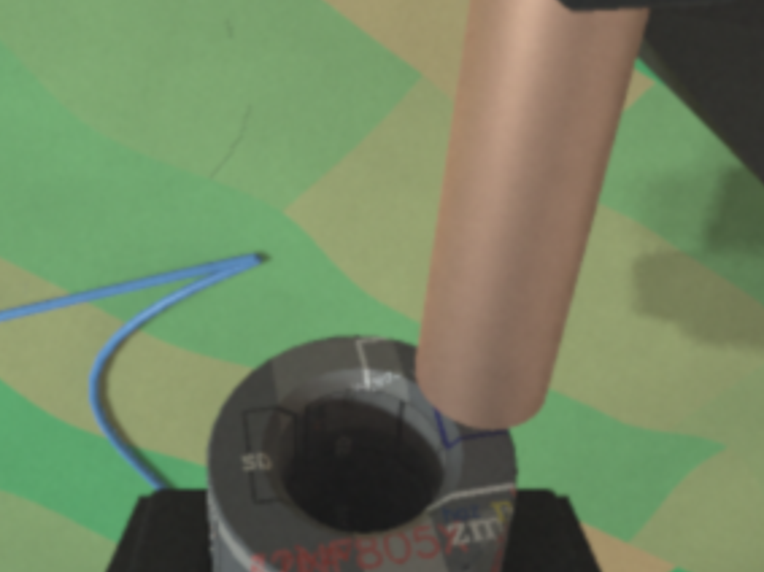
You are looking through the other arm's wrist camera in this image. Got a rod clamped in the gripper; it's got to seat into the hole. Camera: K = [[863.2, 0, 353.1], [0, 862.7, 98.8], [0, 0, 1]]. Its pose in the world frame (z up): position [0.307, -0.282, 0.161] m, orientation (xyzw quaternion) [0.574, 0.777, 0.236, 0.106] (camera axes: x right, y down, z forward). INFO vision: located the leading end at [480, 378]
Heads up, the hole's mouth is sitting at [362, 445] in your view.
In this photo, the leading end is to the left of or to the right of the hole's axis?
Right
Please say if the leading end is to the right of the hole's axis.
Yes
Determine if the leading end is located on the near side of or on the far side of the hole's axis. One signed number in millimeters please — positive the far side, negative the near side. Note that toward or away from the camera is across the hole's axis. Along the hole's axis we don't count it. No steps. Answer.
+12.0
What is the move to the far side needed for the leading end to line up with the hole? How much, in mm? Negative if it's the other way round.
-12.0
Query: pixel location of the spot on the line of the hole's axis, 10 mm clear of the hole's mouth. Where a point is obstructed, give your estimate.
[365, 383]
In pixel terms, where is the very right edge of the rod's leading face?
[540, 388]
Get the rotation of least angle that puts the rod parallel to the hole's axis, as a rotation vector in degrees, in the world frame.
[0, -1, 2]
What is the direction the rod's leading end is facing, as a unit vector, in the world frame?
[0.97, 0.25, -0.02]
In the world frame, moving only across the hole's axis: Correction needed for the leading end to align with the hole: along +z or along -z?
+z
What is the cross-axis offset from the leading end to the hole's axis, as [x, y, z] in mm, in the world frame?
[4.5, -14.9, 8.3]
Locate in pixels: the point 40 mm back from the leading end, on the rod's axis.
[537, 99]
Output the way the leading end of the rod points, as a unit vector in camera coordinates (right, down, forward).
[-0.07, 0.86, 0.50]
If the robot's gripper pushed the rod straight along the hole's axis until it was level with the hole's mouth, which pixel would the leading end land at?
[479, 380]
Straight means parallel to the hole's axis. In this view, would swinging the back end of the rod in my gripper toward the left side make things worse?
No
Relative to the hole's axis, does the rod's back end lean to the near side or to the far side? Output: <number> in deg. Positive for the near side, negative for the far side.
0
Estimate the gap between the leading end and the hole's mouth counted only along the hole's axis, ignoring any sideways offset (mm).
0.4 mm
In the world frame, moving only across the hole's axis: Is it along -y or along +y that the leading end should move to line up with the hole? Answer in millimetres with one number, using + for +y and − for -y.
-14.9
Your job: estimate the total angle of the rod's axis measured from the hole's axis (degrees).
2°
